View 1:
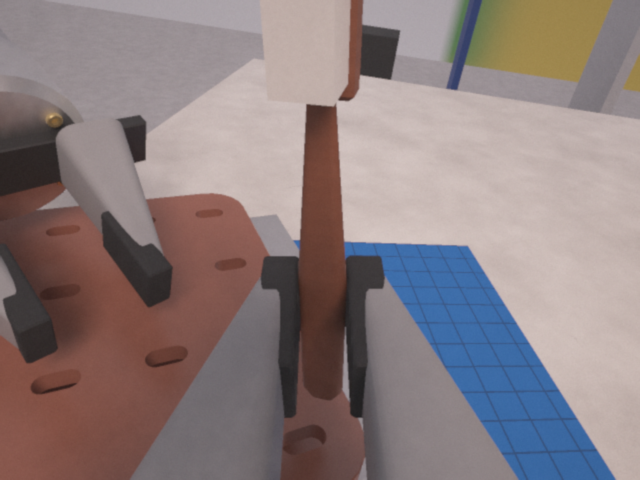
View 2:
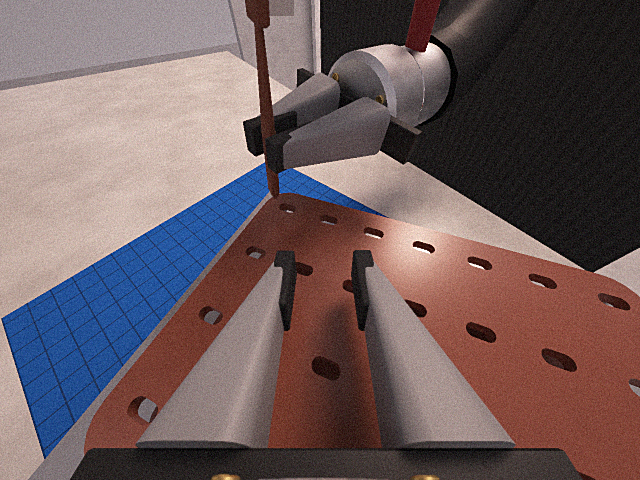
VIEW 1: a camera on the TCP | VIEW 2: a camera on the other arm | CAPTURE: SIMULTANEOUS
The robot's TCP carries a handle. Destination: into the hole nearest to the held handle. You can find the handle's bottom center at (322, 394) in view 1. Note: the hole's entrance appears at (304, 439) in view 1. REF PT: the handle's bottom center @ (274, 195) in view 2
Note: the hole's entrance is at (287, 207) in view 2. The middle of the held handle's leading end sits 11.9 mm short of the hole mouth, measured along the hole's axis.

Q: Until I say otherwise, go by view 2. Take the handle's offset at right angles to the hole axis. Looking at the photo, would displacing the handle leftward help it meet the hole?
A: No
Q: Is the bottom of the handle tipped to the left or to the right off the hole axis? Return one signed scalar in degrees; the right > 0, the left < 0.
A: -6.1
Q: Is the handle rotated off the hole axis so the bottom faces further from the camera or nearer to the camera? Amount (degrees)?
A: 4.1° further
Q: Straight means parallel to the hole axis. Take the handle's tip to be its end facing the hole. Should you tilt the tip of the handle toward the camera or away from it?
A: toward
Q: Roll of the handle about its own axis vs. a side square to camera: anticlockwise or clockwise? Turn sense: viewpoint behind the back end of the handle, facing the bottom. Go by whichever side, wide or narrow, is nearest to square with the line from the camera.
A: anticlockwise
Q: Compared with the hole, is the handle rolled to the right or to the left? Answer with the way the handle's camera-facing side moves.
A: left
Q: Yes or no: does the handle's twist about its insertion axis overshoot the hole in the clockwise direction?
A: Yes
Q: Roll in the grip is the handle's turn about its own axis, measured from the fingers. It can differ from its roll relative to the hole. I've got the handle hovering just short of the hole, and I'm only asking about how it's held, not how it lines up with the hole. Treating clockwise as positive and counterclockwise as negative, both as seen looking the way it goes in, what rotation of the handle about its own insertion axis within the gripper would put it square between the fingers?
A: -14.5°
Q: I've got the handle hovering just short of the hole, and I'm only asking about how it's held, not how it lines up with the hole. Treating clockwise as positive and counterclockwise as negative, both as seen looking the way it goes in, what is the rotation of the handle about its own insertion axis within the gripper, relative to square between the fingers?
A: 14.5°
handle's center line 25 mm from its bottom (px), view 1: (322, 329)
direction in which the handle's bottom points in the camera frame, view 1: [0.01, 0.79, 0.61]
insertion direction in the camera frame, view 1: [-0.11, 0.82, 0.56]
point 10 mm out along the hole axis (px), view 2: (285, 196)
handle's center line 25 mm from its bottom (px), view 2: (271, 160)
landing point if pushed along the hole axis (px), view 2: (277, 209)
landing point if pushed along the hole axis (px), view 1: (317, 421)
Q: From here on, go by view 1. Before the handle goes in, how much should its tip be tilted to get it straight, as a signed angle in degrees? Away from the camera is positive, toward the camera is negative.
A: -4.1°
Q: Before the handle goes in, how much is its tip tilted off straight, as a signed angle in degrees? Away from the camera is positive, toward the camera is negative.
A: +4.1°
